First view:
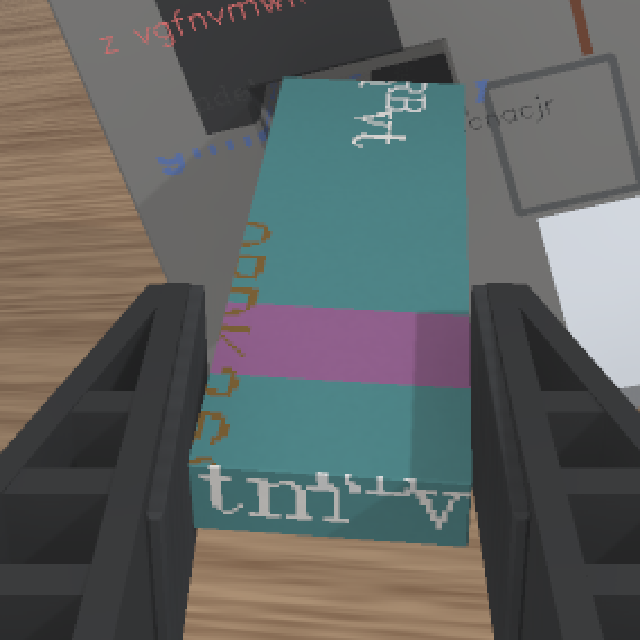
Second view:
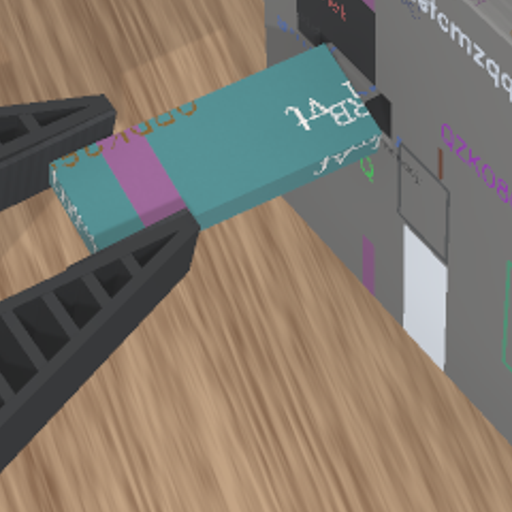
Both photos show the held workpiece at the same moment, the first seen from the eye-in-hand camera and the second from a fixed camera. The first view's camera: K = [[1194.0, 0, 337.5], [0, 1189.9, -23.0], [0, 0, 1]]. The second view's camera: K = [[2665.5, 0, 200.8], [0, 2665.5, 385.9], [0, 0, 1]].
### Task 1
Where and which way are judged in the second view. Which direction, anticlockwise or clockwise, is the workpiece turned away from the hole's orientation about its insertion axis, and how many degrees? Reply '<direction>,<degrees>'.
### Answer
clockwise,16
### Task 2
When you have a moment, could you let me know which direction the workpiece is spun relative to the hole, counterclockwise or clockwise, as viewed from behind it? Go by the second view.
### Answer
Clockwise
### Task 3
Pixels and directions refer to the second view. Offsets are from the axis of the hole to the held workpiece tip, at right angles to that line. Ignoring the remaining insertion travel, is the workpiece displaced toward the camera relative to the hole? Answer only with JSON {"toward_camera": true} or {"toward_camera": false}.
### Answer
{"toward_camera": true}
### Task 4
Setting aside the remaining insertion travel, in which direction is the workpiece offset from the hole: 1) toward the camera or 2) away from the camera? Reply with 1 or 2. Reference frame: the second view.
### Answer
1
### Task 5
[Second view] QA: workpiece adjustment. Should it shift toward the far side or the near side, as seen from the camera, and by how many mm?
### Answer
Far side, 1 mm
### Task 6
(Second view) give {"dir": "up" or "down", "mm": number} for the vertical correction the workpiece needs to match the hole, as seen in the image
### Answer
{"dir": "up", "mm": 2}
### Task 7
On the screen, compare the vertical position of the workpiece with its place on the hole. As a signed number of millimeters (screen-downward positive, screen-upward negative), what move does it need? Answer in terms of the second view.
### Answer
-2 mm
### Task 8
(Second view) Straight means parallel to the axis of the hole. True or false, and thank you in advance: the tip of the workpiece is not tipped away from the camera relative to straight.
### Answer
True
